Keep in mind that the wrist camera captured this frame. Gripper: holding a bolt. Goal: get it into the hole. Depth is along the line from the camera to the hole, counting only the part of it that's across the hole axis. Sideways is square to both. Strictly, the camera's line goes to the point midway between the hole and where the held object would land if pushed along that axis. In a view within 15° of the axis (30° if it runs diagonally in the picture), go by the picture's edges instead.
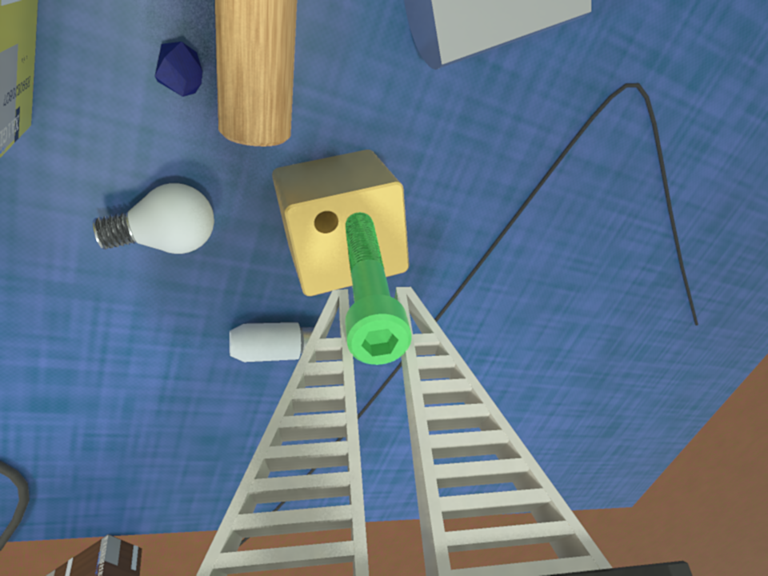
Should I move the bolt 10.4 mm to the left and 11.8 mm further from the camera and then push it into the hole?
No. Tilt the bolt's tail end 10° to the right and 4° further from the camera, pivoting on its tip. Then make that move, and guide it straight in.
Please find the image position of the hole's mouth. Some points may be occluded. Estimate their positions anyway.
(326,222)
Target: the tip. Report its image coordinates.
(359,224)
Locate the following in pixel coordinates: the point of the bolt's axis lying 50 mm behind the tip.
(374,312)
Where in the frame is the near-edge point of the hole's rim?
(320,212)
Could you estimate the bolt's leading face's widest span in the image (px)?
28 px
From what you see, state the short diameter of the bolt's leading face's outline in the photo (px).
25 px
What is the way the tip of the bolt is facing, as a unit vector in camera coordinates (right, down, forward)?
[-0.11, -0.55, 0.83]
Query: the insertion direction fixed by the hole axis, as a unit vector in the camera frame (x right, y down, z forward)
[-0.29, -0.53, 0.79]
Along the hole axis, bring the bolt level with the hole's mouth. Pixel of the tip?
(336,186)
